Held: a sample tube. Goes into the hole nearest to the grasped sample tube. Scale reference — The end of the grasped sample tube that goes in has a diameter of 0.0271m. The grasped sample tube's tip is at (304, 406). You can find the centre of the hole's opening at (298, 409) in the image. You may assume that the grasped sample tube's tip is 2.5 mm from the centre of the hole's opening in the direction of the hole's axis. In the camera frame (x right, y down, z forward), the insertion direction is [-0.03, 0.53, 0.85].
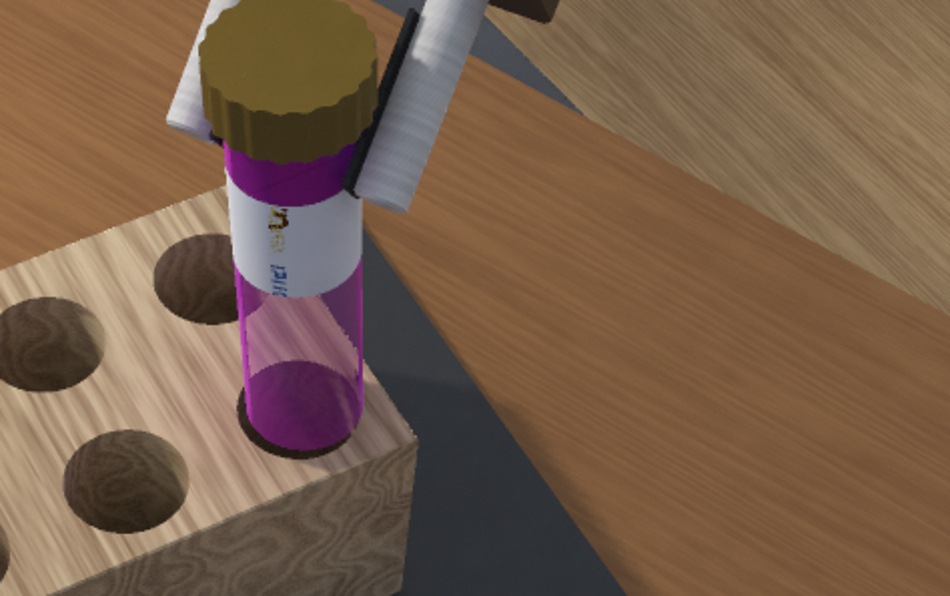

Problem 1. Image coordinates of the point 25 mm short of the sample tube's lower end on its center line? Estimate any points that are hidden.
(301, 335)

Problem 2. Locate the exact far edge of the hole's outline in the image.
(300, 360)

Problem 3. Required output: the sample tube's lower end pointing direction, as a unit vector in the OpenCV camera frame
[0.02, 0.54, 0.84]

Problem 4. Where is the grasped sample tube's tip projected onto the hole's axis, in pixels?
(298, 402)

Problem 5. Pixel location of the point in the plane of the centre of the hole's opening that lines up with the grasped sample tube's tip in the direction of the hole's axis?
(304, 412)

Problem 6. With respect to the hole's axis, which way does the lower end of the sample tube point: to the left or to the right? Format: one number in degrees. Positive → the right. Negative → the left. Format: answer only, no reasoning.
3

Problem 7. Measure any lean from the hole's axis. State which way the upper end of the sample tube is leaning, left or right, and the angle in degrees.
Left, 3 degrees

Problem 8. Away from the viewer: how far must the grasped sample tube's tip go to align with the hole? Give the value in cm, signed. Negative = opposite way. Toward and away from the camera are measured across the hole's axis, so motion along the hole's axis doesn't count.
0.09

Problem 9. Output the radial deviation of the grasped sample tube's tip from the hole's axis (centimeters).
0.17
